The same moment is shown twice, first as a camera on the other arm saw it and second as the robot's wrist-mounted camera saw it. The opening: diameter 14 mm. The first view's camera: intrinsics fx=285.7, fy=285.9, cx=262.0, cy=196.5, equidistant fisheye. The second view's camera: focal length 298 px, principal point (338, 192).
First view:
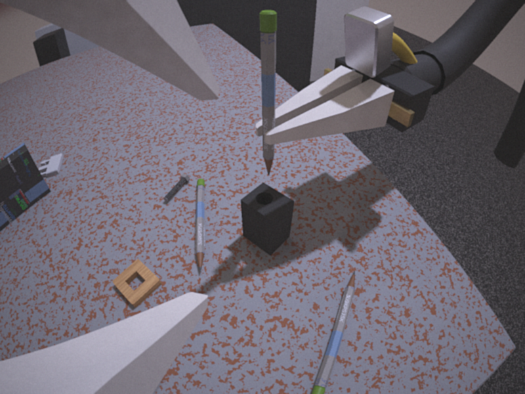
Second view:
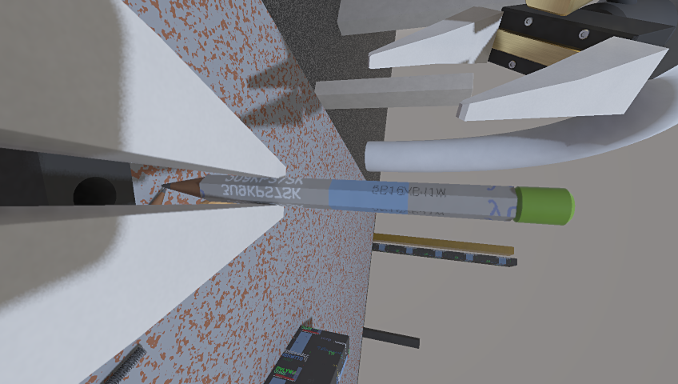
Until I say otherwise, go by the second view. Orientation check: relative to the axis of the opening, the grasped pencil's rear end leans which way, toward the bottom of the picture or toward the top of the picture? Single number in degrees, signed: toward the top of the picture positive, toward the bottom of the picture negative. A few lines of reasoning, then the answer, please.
Leading end at (162, 185)
50 mm back along its center line: (307, 193)
If it were straight, that would be at (304, 195)
The difference has a component of 2.2 px toward the top of the picture
At about 3.63 px/mm, that's 2.2 / 3.63 = 0.6 mm
Its rear end leans asin(0.6 / 50) = 1° that way, so its leading end points toward the bottom of the picture
Answer: 1
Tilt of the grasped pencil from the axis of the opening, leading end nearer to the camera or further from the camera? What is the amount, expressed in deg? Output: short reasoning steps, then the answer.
Leading end at (162, 185)
50 mm back along its center line: (307, 193)
If it were straight, that would be at (304, 195)
The difference has a component of 2.7 px further from the camera
At about 1.47 px/mm, that's 2.7 / 1.47 = 1.8 mm
Its rear end leans asin(1.8 / 50) = 2° that way, so its leading end points nearer to the camera
Answer: 2° nearer
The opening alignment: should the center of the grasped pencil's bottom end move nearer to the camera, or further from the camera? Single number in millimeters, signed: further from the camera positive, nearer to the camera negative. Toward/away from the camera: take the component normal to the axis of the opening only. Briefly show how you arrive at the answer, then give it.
The second view: leading end at (162, 185), opening at (96, 196)
The first view: leading end at (268, 175), opening at (264, 198)
Let g be the gap along the axis, d the offset away from the second view's camera, and s the offset downward in the second view
s ≈ -5.4 mm
In the second view it looks 16.0 mm out along the axis: 0.55 g + 0.83 d + 0.03 s = 16.0
In the first view it looks 16.5 mm out along the axis: 0.7 g - 0.41 d + 0.59 s = 16.5
Solving: g = 28.5 mm, d = 0.6 mm
Answer: -0.6
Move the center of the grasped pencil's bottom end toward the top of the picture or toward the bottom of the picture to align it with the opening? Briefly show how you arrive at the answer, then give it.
Leading end at (162, 185), opening at (96, 196)
Gap along the axis ≈ 28.6 mm
Pushed straight in, it lands at (99, 181)
Its miss has a component of 15.5 px toward the top of the picture
Scale that way ≈ 2.86 px/mm
Offset = 15.5 / 2.86 = 5.4 mm
Answer: Down
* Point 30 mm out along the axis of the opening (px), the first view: (265, 169)
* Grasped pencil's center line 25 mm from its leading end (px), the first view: (268, 147)
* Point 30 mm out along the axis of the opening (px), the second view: (162, 202)
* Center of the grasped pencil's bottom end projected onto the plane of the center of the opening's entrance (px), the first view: (267, 202)
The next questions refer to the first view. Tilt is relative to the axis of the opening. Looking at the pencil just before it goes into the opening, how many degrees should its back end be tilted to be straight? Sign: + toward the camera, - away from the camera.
-2°
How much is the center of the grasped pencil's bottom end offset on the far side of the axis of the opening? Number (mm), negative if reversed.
-4.7
